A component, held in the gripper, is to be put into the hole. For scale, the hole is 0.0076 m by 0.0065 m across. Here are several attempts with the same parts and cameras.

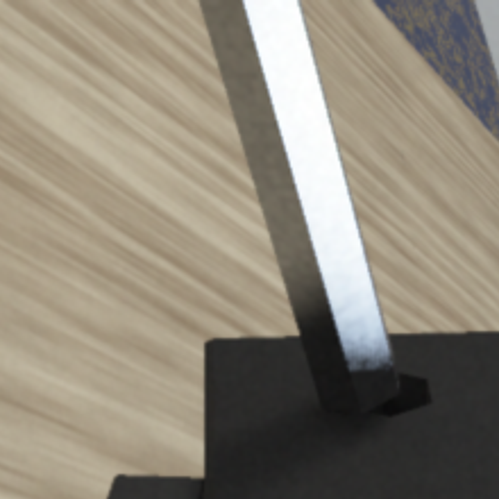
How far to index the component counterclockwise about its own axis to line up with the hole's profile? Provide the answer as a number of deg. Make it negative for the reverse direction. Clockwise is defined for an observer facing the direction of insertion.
+2

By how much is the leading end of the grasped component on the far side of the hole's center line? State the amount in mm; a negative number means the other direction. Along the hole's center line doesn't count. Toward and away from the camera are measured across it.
-2

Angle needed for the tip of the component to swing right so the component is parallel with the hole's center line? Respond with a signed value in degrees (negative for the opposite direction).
-13

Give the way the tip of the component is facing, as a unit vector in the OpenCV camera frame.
[0.20, 0.73, 0.65]

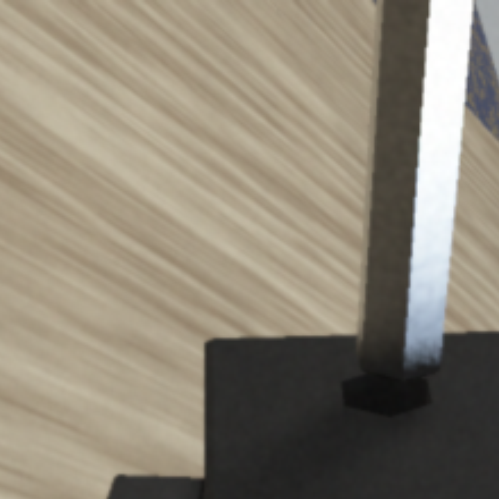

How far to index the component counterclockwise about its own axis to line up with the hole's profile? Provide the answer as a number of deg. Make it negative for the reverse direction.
-2

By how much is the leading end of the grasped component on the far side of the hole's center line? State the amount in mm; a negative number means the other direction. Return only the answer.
-1

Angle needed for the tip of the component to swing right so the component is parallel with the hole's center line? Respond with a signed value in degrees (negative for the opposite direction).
+3

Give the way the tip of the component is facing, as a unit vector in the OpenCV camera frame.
[-0.08, 0.83, 0.55]

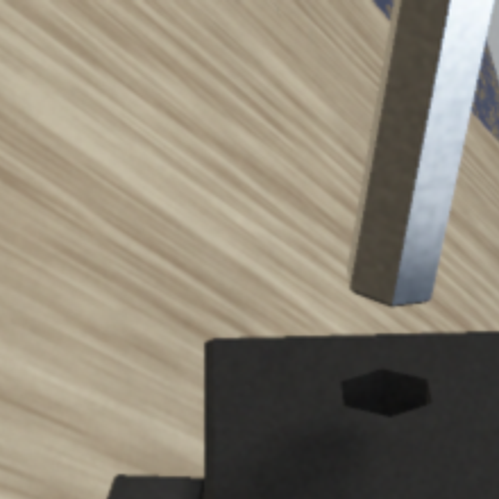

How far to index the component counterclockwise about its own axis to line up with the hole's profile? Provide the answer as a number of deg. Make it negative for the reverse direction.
+1

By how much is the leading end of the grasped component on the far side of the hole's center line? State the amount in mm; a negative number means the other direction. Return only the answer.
-2

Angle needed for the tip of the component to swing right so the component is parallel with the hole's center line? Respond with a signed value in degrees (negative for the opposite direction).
+10

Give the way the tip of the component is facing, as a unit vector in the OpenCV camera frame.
[-0.19, 0.81, 0.56]

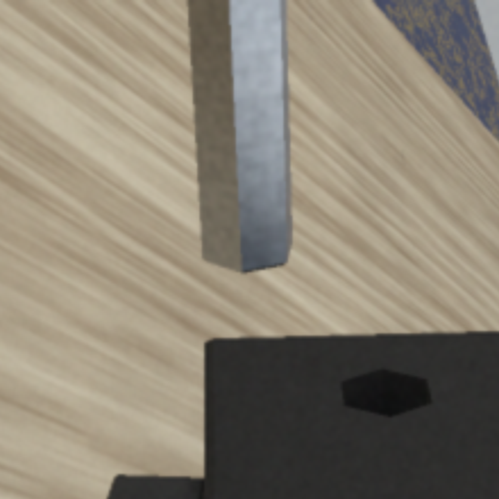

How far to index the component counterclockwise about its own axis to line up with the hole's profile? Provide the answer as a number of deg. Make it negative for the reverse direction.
+8

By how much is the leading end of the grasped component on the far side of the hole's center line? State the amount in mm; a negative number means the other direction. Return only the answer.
-3

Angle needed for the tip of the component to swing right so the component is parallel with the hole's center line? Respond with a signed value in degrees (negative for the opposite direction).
0

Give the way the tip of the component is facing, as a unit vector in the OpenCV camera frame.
[-0.03, 0.81, 0.59]

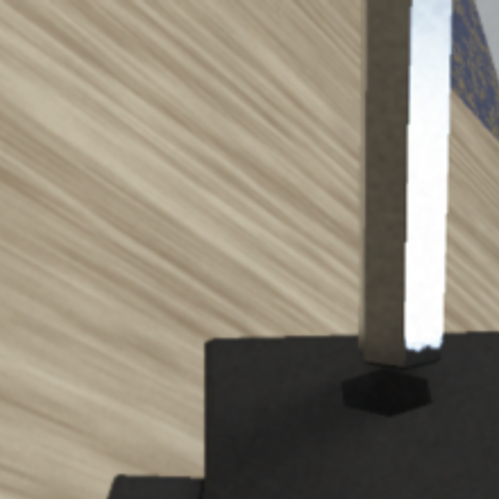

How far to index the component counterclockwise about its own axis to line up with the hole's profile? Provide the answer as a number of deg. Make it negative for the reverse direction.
-2

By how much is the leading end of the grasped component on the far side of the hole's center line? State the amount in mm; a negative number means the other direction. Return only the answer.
+2

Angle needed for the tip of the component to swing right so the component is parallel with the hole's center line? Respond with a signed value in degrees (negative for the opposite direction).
0

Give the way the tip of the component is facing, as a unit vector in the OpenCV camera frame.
[-0.03, 0.90, 0.44]

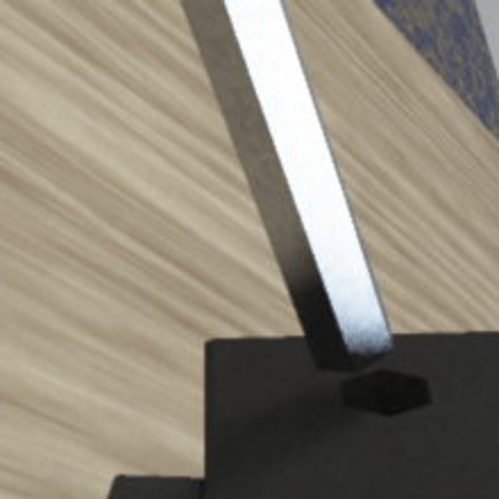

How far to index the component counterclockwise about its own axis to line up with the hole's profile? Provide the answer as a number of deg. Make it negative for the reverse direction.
+1

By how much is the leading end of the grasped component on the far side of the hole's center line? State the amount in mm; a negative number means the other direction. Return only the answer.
0

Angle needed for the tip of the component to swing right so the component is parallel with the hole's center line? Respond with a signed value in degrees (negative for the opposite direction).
-16

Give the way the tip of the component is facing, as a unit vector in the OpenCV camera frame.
[0.25, 0.70, 0.67]
